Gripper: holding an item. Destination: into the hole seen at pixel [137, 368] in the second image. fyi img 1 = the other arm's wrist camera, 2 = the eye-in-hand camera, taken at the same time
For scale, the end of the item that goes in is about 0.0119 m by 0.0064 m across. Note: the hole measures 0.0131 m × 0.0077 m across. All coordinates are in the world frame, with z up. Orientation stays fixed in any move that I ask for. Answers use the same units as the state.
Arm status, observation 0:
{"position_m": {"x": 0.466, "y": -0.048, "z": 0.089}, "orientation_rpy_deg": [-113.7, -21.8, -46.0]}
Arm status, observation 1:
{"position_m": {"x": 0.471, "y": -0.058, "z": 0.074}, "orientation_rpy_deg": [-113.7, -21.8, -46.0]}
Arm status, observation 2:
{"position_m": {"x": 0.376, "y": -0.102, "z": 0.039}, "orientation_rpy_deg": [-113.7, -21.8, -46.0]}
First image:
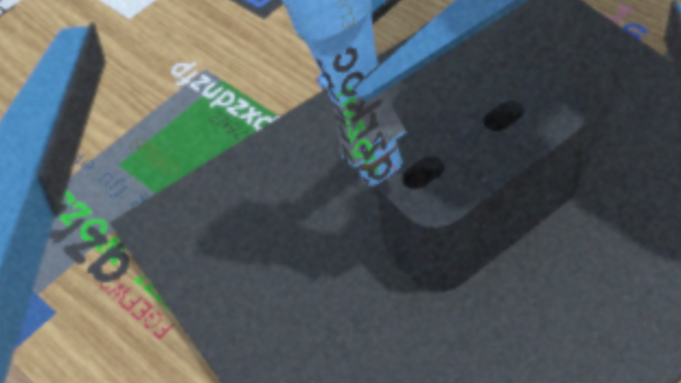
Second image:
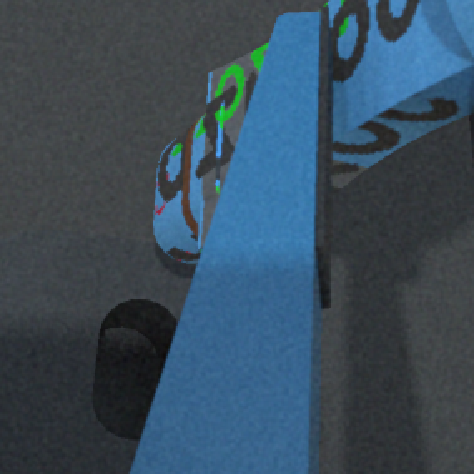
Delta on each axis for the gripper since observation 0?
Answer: {"x": -0.090, "y": -0.054, "z": -0.050}
